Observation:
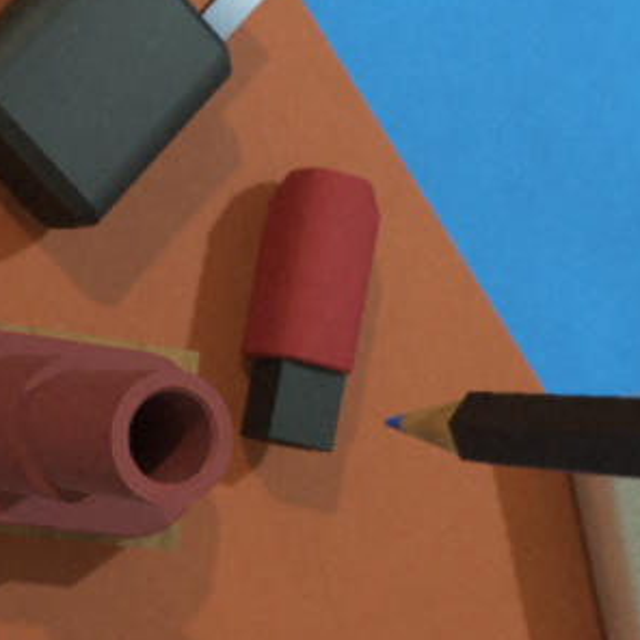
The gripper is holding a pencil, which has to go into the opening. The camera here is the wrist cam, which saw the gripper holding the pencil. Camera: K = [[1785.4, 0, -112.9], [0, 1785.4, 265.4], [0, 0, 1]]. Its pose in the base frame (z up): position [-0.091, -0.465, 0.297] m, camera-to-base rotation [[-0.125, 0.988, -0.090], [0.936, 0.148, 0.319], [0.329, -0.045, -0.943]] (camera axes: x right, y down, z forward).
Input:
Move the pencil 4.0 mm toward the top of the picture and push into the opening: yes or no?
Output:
No. That move goes the wrong way. Move the pencil 4.0 mm toward the bottom of the picture. Then guide it straight in.
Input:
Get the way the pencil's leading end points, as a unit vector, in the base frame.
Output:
[0.00, 0.00, -1.00]
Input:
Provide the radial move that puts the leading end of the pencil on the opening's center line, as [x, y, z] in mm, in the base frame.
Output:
[4.1, -1.1, 0.0]
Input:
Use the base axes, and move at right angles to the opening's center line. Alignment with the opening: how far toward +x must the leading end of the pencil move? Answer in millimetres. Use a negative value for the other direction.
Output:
+4.1
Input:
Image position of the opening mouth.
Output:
[172, 437]
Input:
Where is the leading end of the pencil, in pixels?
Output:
[387, 422]
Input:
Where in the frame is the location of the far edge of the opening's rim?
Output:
[213, 441]
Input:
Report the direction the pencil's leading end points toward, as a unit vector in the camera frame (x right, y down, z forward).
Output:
[-0.33, 0.04, 0.94]
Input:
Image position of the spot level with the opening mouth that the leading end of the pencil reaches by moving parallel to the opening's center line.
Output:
[183, 409]
